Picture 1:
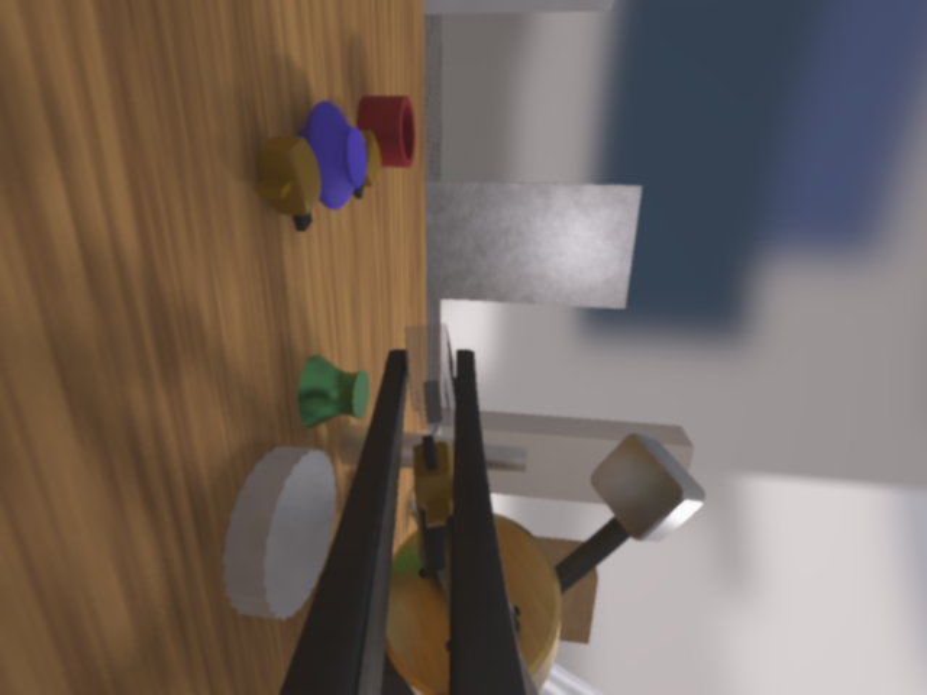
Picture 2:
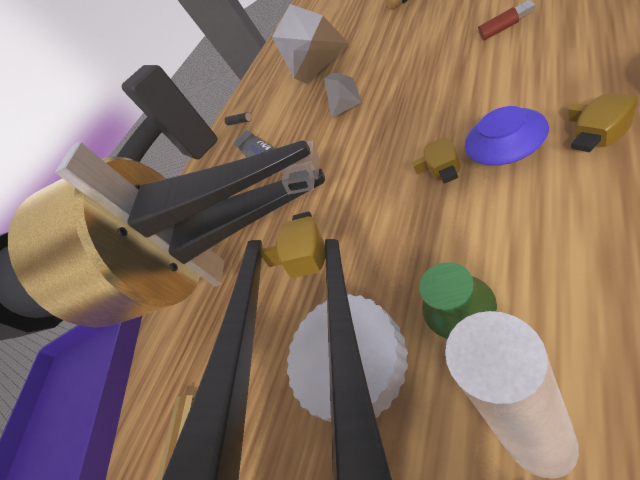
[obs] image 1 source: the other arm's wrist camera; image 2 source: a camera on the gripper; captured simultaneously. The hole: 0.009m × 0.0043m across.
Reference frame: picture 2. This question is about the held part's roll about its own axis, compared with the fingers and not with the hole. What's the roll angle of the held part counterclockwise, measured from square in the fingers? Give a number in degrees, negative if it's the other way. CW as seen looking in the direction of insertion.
17.7
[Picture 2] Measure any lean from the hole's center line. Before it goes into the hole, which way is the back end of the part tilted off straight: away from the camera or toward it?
The back end is tilted 6.8° toward the camera.
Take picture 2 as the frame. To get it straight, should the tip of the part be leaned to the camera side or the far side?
Lean it 6.8° to the camera side.
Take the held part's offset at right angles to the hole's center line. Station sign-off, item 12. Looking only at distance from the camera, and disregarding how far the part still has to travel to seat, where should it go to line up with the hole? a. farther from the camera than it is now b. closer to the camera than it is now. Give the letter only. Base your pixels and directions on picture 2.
b
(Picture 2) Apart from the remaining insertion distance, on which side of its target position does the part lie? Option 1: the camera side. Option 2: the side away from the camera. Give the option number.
2
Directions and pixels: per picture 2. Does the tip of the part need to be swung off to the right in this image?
Yes.
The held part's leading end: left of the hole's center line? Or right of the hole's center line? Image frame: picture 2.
right
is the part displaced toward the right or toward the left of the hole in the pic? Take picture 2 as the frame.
toward the right
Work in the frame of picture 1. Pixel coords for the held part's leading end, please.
(428, 445)
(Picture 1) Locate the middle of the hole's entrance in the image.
(433, 411)
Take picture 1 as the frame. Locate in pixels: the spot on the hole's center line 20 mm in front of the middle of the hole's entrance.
(437, 457)
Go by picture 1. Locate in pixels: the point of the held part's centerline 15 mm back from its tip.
(435, 472)
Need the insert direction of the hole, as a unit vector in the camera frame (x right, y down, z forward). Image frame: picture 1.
[-0.02, -0.78, -0.63]
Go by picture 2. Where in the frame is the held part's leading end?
(302, 216)
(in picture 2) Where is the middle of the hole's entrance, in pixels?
(298, 186)
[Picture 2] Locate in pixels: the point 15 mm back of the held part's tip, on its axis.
(301, 241)
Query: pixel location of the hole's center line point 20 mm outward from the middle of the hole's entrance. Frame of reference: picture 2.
(294, 219)
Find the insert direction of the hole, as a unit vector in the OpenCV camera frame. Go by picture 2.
[0.03, -0.80, 0.60]
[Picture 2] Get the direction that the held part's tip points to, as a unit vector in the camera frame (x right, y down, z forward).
[-0.02, -0.73, 0.69]
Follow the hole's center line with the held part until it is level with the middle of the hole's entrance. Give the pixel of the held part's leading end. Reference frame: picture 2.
(304, 188)
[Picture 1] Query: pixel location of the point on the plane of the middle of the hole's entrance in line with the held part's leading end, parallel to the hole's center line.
(424, 406)
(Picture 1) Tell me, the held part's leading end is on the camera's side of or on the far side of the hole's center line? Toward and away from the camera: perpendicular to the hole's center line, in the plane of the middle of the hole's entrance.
far side
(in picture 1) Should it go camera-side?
Yes.
